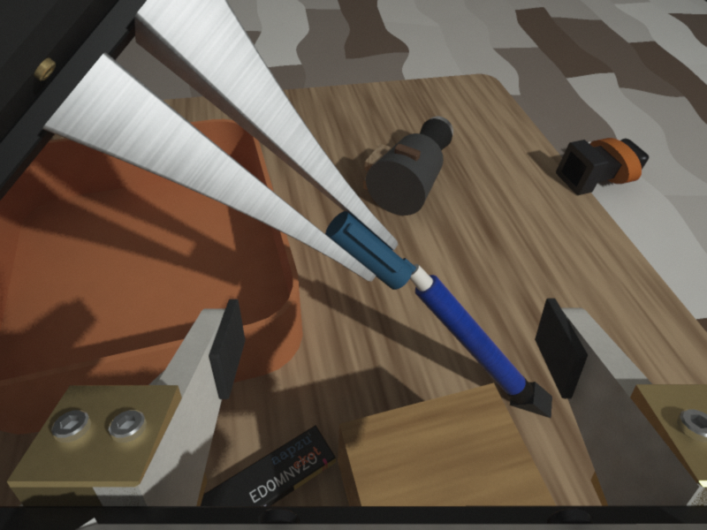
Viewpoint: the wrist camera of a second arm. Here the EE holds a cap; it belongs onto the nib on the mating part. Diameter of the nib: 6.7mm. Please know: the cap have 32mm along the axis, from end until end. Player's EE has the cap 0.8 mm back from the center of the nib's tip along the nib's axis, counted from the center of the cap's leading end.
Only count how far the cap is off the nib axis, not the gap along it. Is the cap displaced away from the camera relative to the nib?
No

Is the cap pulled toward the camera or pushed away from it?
pulled

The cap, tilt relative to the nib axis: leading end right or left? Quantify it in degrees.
right, 6.8°

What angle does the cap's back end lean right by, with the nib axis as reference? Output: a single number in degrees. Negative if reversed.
-6.8
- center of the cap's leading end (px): (401, 277)
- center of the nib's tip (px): (403, 259)
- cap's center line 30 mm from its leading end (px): (340, 227)
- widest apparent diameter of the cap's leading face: 30 px
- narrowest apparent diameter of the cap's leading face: 16 px
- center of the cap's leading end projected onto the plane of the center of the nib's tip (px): (402, 278)
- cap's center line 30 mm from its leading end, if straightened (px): (347, 219)
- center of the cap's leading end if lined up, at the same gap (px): (402, 258)
